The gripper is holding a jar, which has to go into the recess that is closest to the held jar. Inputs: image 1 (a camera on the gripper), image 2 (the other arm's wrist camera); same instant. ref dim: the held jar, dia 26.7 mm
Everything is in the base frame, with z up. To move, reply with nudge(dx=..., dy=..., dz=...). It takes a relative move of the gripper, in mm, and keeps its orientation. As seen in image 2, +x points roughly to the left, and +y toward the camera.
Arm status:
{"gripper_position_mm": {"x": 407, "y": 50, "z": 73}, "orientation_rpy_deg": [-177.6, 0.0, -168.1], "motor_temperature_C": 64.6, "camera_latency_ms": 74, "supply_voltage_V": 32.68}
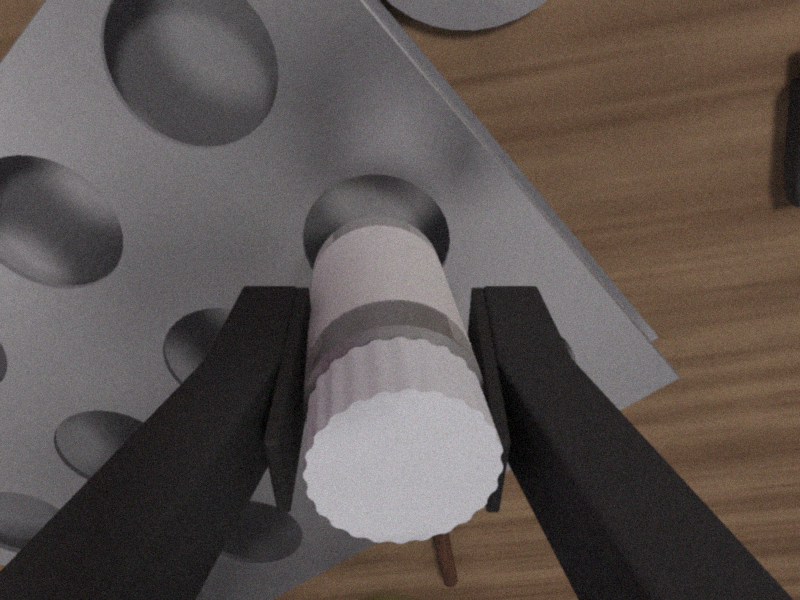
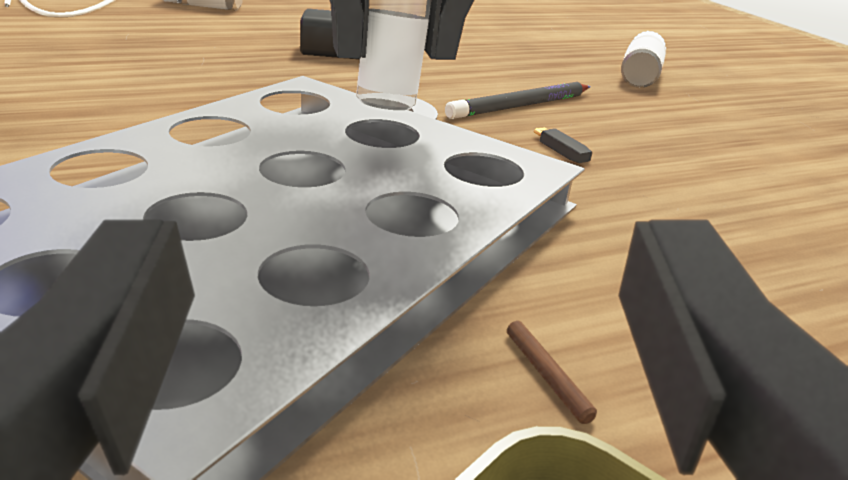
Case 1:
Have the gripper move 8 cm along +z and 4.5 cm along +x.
nudge(dx=45, dy=0, dz=80)

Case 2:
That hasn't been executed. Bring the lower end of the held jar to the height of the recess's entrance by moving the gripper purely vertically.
nudge(dx=0, dy=0, dz=-13)

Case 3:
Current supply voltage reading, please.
32.68 V
